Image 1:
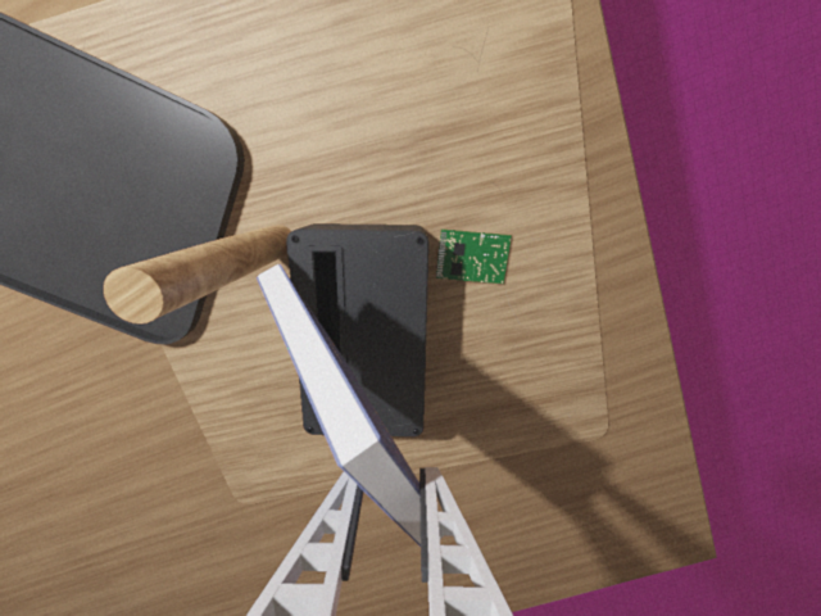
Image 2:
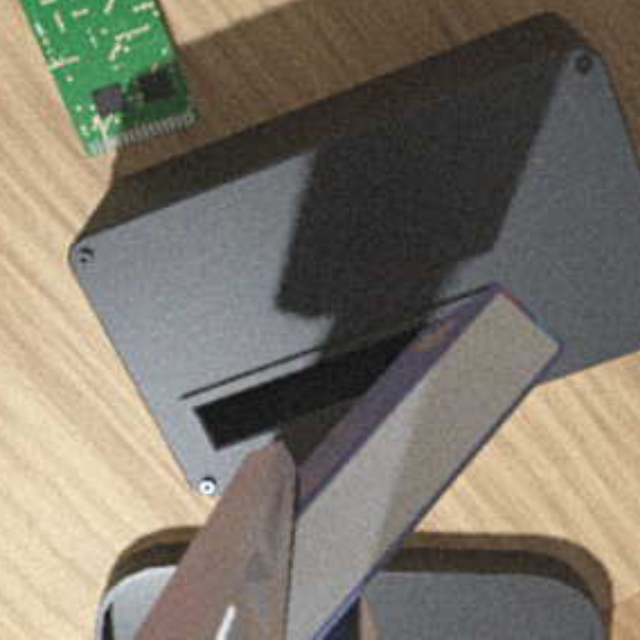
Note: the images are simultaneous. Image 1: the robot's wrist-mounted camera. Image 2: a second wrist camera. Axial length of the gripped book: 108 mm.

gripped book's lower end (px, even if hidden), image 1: (308, 327)
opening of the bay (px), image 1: (327, 317)
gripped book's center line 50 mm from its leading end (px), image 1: (342, 388)
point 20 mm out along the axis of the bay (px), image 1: (320, 328)
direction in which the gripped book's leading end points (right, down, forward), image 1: [-0.49, -0.49, 0.72]
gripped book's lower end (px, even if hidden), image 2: (324, 480)
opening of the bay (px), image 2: (347, 378)
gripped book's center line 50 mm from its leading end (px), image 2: (322, 505)
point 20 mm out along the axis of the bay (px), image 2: (346, 425)
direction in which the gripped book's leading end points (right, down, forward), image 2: [-0.03, 0.28, 0.96]
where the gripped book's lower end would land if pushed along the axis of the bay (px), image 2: (328, 392)
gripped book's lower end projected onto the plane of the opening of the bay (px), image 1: (324, 307)
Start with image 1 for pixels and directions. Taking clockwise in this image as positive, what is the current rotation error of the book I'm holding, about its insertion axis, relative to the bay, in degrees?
-24.1°
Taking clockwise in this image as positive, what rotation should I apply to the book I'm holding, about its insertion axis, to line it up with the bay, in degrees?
+24.1°
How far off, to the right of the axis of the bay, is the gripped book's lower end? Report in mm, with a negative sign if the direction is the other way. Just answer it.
-2.0
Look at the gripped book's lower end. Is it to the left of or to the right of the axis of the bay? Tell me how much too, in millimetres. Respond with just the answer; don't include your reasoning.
left, 2.0 mm
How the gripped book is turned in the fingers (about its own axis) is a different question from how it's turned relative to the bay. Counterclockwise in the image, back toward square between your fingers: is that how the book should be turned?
No
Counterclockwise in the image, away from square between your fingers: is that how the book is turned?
Yes
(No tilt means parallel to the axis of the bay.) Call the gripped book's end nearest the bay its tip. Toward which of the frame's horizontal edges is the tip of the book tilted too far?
Toward the top edge
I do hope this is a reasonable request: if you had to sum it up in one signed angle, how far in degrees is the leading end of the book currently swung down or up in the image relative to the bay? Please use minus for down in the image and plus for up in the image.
+14.1°
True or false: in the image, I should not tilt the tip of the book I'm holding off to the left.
True
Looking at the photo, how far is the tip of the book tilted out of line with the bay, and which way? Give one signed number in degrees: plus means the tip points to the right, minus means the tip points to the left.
-29.7°
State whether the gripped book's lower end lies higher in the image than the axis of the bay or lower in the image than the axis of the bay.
higher
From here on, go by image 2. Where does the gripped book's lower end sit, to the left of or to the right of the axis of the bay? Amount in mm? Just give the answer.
left, 4.7 mm
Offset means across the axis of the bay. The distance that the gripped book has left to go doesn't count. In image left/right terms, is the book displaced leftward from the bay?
Yes
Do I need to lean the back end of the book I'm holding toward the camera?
No.
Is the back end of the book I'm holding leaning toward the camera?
Yes.
